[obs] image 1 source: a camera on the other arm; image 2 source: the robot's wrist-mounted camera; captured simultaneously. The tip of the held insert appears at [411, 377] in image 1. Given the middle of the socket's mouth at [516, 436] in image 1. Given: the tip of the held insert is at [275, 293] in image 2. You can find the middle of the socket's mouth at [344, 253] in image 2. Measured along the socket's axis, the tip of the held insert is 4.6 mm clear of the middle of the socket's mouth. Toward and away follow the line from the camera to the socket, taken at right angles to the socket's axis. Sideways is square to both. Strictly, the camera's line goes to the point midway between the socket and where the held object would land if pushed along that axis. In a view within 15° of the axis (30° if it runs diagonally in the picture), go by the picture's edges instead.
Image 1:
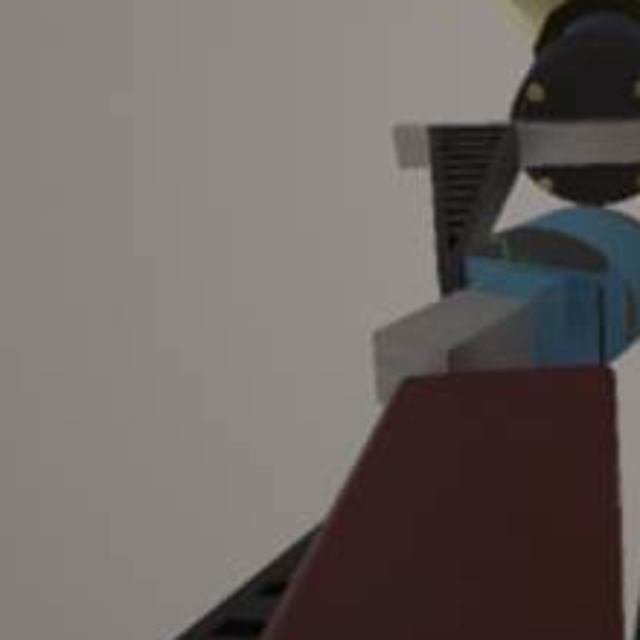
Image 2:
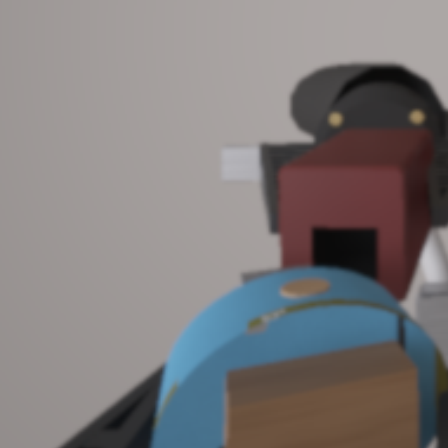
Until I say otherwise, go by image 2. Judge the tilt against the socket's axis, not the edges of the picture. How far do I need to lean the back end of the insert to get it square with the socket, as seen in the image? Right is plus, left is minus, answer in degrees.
-29°

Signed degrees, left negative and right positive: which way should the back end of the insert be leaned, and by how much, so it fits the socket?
-29°

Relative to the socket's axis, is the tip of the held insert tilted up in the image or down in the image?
down

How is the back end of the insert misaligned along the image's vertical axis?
Tilted up

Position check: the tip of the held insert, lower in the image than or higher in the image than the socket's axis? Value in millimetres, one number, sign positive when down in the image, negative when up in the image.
+9

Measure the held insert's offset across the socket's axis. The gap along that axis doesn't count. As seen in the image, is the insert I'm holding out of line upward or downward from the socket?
downward
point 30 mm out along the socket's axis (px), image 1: [537, 339]
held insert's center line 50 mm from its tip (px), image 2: [306, 388]
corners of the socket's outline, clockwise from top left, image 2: [311, 226], [377, 228], [378, 280], [312, 278]
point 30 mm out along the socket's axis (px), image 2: [303, 310]
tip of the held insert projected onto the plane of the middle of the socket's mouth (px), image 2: [282, 285]
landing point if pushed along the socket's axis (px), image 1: [402, 394]
